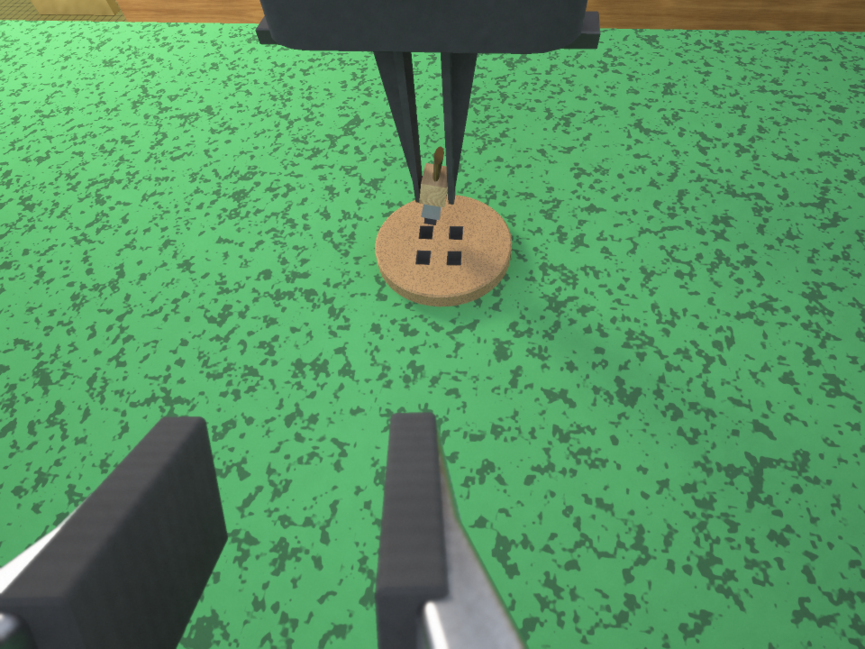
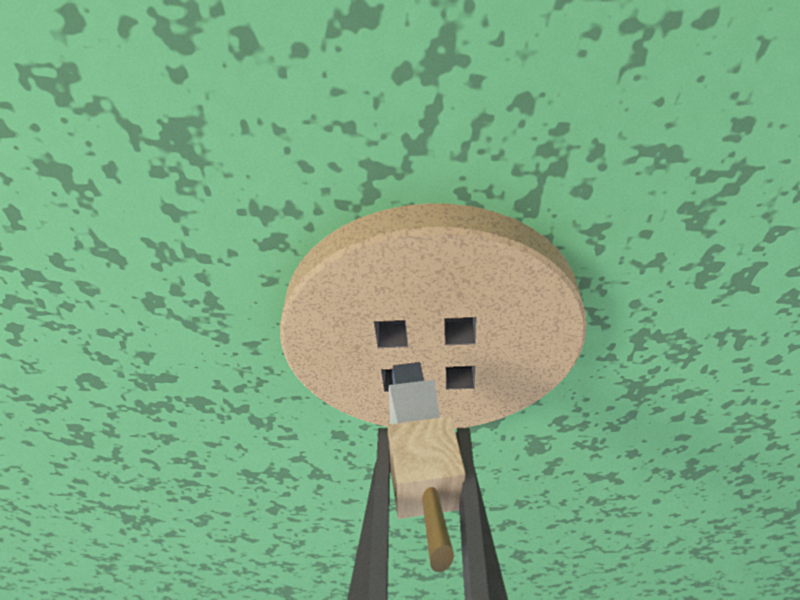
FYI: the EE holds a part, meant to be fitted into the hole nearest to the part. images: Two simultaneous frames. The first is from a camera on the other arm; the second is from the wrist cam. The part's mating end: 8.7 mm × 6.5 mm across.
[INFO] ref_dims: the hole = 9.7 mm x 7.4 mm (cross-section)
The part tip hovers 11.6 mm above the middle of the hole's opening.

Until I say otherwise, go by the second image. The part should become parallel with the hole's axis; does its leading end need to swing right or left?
right

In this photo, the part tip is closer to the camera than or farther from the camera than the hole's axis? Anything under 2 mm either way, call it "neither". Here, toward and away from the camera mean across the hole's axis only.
neither

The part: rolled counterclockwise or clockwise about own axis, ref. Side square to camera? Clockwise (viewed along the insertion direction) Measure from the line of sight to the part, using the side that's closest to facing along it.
clockwise

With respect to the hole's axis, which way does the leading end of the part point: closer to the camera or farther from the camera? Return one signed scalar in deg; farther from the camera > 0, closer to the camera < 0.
0

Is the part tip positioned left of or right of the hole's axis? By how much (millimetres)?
right, 4 mm

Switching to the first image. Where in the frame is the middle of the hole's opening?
[426, 232]

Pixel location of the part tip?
[431, 218]

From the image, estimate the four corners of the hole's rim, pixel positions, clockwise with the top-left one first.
[420, 226], [433, 226], [432, 238], [418, 238]

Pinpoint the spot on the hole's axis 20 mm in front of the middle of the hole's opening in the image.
[423, 205]

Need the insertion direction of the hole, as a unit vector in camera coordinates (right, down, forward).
[0.06, 0.54, 0.84]

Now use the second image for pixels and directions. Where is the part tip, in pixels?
[406, 374]

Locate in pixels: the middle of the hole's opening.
[391, 334]

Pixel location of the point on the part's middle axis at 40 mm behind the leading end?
[439, 545]

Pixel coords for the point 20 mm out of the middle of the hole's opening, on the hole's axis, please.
[389, 402]

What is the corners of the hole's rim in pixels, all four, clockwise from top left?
[374, 321], [405, 320], [407, 346], [378, 347]

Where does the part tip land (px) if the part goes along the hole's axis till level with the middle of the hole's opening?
[406, 336]

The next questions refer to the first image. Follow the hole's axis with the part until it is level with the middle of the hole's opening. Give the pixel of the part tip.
[432, 233]
